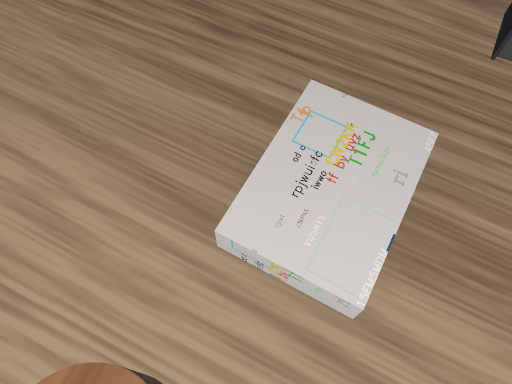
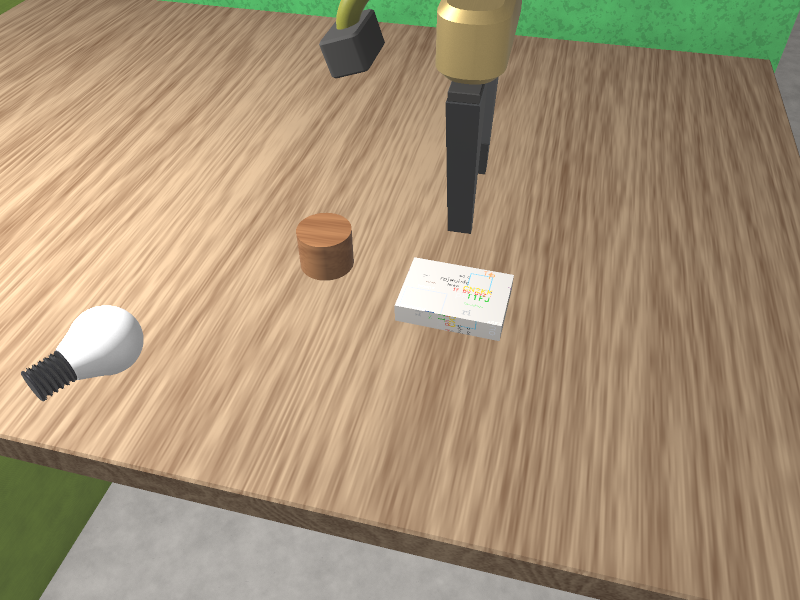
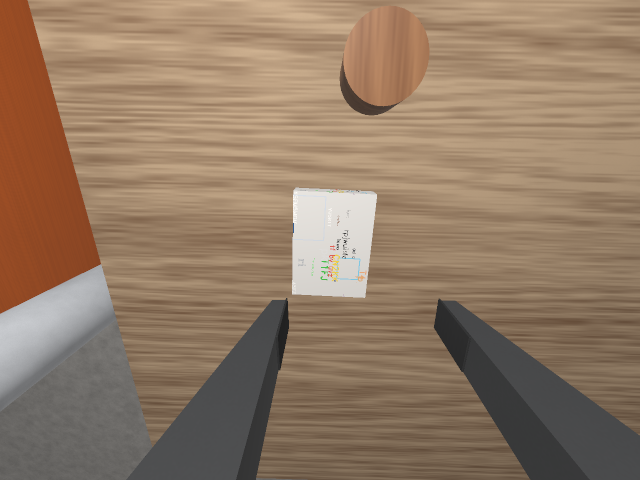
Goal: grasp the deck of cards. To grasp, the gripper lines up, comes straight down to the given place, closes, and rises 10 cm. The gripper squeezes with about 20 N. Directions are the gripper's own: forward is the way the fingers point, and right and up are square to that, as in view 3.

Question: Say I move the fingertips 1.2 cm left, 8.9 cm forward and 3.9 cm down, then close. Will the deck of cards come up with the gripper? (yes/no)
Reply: yes
